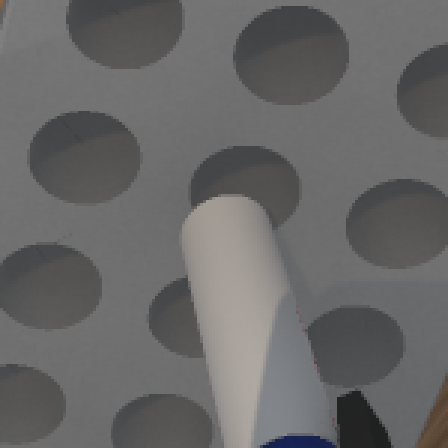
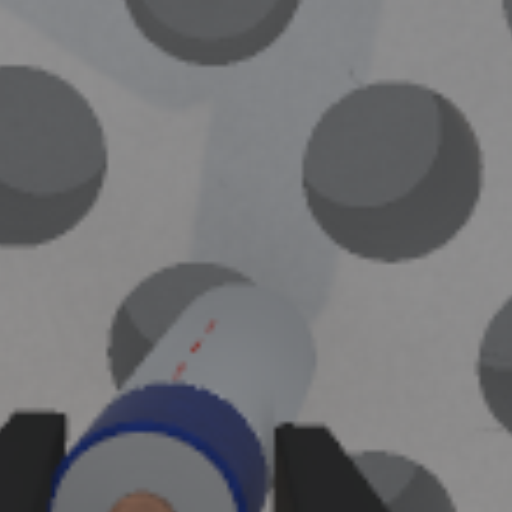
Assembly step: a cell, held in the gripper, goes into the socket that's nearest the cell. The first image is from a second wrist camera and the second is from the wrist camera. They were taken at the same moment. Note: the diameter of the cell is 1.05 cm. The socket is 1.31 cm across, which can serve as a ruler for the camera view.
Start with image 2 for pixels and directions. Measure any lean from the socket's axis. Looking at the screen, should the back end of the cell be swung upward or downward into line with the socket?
downward
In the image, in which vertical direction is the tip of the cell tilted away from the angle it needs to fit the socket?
Down
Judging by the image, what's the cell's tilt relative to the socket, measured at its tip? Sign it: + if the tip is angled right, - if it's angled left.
8°
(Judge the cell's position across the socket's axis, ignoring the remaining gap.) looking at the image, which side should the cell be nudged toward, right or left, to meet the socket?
left
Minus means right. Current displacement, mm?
-3.3 mm
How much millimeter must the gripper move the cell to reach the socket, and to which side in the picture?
3.3 mm to the left
